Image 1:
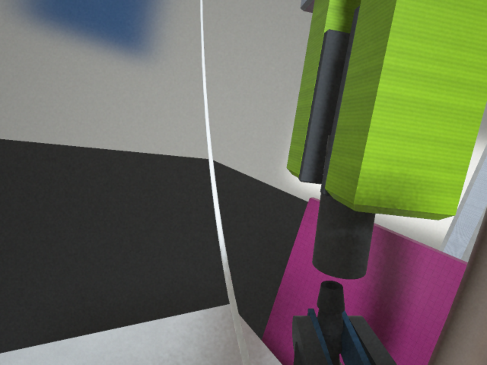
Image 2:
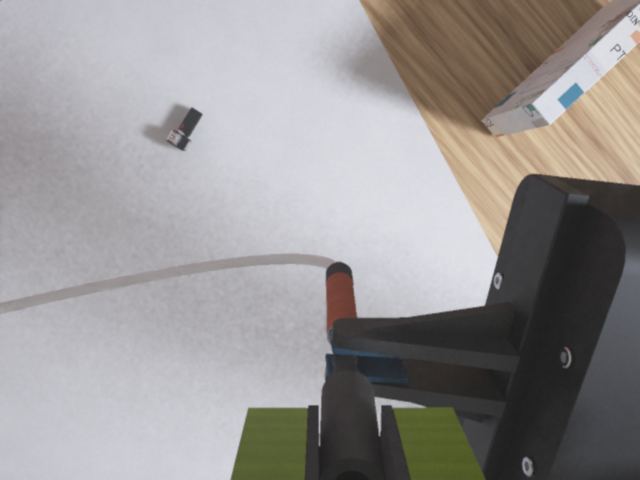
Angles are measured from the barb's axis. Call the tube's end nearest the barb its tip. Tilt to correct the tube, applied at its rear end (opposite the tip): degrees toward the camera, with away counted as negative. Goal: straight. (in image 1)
3°

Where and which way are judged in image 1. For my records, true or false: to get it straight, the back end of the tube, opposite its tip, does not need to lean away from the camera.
True

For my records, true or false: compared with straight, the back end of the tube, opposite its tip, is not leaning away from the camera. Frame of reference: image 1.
False

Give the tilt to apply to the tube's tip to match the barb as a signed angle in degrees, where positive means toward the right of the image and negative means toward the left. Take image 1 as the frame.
+4°

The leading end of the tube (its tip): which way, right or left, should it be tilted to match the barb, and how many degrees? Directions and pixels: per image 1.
Right, 4°

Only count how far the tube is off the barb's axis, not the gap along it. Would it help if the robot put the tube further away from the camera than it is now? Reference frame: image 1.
No

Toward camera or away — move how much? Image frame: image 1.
1 mm toward the camera.

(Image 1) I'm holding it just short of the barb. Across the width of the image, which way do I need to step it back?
To the left.

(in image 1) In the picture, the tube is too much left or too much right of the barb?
Too much right
